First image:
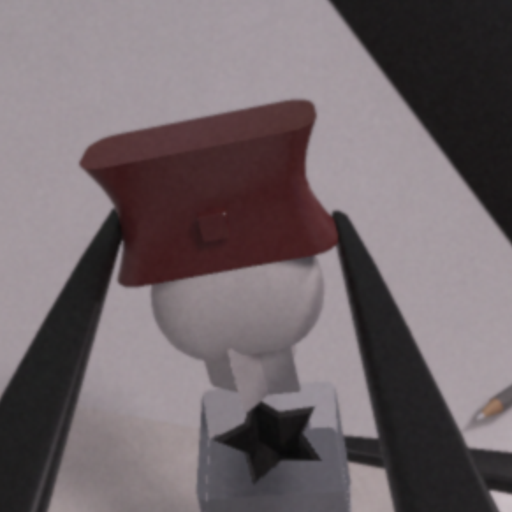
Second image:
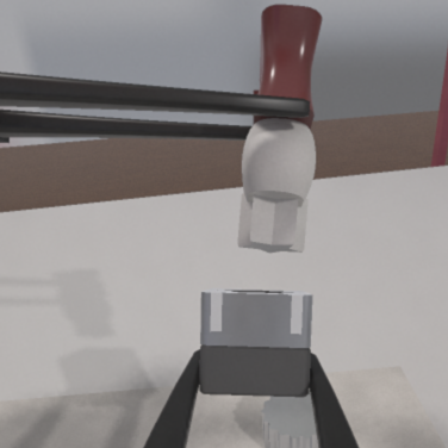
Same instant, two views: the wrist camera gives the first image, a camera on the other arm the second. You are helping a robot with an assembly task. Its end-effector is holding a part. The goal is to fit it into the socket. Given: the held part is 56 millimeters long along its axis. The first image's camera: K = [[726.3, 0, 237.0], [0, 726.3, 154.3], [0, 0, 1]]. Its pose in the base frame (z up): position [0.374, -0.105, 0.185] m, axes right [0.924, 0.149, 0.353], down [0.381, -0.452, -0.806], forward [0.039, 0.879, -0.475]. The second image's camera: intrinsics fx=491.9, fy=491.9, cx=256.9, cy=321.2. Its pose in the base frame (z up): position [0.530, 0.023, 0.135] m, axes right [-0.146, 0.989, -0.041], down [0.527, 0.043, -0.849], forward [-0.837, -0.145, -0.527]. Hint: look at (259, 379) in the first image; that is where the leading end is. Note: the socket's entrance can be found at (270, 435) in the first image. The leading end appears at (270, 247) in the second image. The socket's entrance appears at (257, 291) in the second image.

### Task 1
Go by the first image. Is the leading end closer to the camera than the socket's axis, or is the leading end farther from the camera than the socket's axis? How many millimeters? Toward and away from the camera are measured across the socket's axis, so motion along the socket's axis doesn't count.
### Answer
3.6 mm farther

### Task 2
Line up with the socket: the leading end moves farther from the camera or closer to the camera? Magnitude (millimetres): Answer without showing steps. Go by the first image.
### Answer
3.6 mm closer

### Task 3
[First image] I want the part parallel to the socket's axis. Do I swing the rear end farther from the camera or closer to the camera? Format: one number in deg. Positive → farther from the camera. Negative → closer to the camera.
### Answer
-4

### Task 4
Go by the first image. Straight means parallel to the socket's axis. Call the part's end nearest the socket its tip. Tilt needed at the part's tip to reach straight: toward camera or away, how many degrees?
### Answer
Away, 4°

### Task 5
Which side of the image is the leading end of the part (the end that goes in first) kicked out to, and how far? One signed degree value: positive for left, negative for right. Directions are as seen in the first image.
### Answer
-6°

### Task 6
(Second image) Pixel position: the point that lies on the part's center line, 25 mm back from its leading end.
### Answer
(278, 160)

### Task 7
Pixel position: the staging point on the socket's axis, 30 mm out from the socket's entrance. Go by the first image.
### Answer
(258, 322)

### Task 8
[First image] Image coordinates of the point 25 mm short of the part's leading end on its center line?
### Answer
(234, 277)

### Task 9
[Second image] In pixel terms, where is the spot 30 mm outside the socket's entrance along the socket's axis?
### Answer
(260, 183)

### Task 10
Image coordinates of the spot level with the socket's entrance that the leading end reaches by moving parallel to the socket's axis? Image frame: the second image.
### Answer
(269, 291)

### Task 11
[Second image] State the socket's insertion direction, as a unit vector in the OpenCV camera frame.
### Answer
[-0.03, 0.99, 0.10]

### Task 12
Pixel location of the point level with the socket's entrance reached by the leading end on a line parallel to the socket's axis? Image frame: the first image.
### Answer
(264, 422)

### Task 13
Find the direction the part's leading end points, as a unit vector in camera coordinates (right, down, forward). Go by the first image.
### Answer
[0.21, 0.90, 0.38]

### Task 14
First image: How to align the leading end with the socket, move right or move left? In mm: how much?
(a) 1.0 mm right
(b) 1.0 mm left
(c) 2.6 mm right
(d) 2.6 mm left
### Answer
a

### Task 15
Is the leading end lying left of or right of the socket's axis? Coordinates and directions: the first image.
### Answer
Left

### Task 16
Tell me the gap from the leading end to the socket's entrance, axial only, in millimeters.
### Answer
12.4
